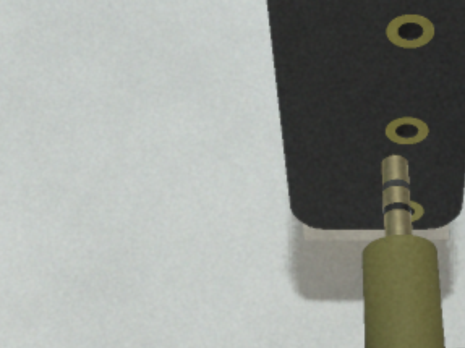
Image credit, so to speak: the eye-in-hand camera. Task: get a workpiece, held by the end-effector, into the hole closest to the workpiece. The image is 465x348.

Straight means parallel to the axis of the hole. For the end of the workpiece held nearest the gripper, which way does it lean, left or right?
right
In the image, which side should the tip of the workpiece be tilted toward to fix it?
Right
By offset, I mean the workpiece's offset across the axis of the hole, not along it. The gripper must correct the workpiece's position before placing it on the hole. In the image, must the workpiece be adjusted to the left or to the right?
To the right
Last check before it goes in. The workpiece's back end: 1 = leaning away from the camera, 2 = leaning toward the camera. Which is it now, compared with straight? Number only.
1
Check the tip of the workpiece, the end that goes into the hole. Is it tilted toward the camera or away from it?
Toward the camera
